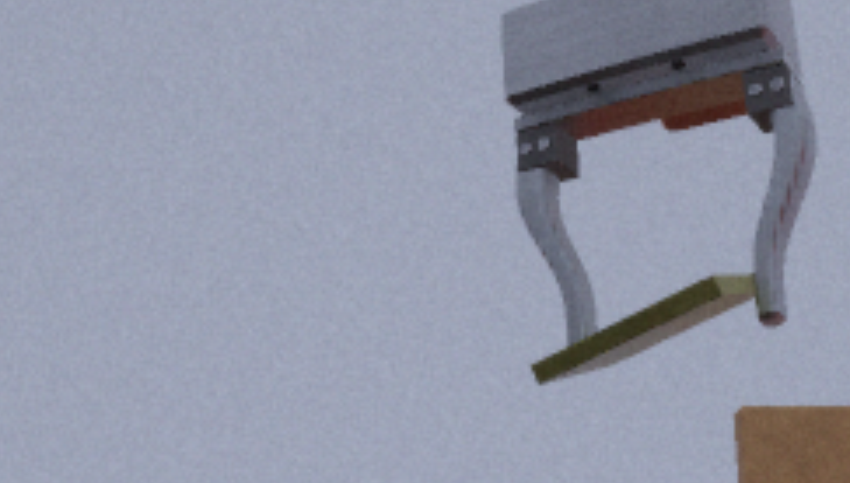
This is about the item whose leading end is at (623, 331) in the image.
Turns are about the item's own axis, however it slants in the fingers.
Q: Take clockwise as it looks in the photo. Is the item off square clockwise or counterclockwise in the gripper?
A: Counterclockwise
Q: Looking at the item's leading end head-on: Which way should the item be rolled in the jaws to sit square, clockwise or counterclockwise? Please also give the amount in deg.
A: Clockwise, 15°
